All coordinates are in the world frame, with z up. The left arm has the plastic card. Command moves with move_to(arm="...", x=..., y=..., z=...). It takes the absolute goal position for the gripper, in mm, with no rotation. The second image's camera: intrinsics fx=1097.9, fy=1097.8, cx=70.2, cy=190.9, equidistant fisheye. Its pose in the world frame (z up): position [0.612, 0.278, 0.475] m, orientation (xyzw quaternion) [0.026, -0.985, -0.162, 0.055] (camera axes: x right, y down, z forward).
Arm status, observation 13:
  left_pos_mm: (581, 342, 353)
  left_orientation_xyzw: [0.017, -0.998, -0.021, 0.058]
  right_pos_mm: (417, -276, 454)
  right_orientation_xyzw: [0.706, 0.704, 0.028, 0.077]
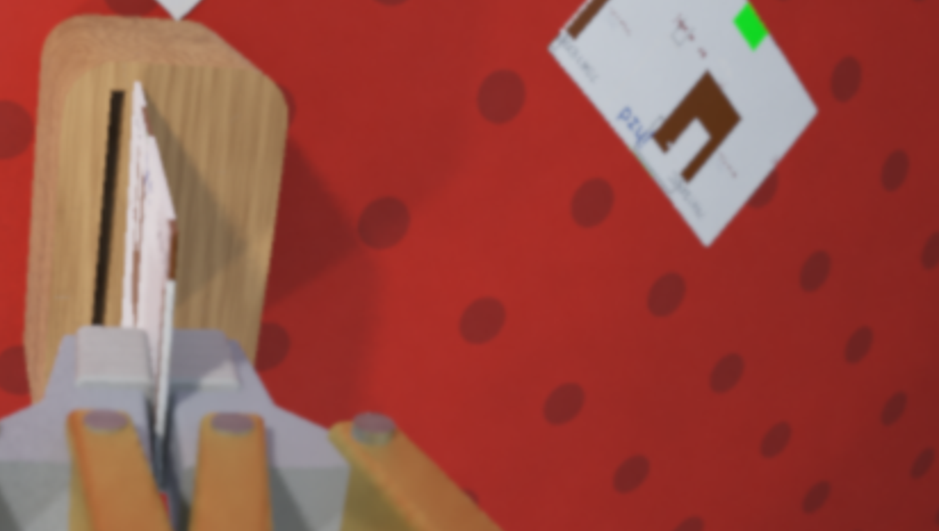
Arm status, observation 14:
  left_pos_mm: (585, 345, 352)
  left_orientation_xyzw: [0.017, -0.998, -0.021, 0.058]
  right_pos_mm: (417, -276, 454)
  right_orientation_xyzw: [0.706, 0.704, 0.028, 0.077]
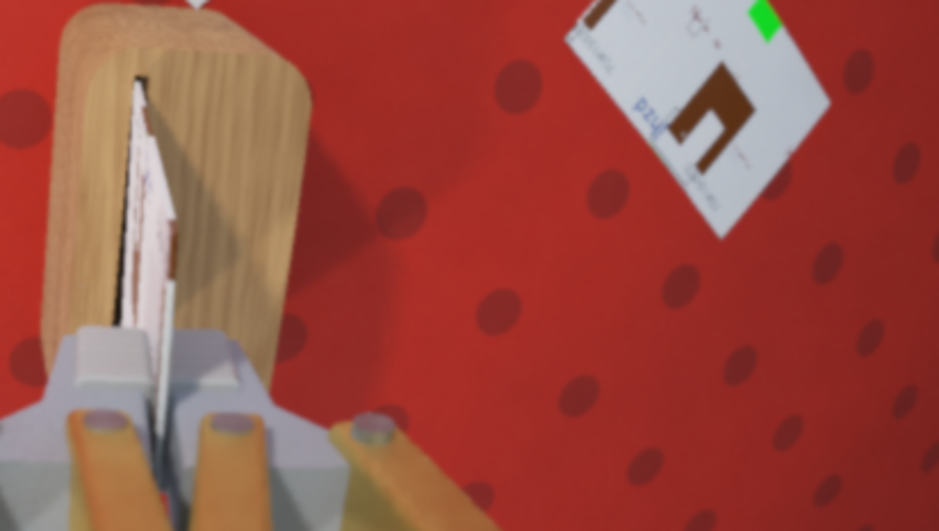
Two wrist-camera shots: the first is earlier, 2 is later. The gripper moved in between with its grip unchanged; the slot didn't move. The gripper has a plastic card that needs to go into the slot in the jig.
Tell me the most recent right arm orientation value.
[0.706, 0.704, 0.028, 0.077]
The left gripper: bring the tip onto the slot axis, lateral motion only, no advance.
move_to(arm="left", x=585, y=345, z=352)
